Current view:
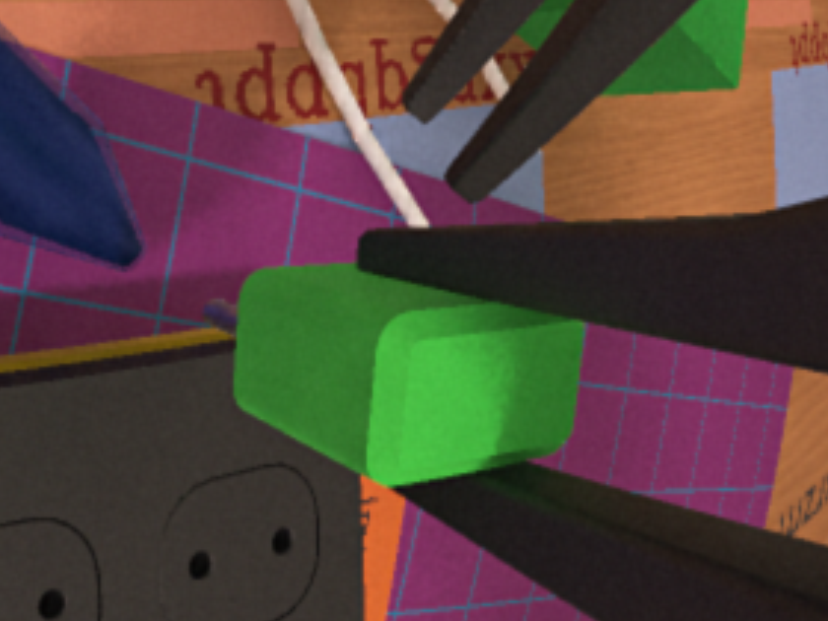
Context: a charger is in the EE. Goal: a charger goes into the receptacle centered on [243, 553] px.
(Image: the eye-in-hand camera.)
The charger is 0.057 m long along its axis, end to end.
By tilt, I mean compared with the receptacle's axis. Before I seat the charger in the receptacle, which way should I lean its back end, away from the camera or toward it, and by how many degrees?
Away from the camera, by 11 degrees.
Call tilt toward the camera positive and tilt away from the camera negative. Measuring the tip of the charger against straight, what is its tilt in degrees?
-11°
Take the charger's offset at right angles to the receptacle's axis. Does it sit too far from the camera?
No.
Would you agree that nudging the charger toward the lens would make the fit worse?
Yes
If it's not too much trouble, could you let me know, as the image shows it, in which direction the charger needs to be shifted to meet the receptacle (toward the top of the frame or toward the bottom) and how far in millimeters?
Toward the bottom of the frame, 41.0 mm
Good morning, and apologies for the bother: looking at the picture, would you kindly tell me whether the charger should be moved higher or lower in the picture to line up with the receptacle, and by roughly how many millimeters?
Lower, by 41.0 mm
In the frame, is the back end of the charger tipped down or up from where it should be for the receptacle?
down
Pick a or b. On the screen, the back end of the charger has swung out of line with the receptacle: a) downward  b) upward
a
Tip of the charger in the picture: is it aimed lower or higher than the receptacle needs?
higher
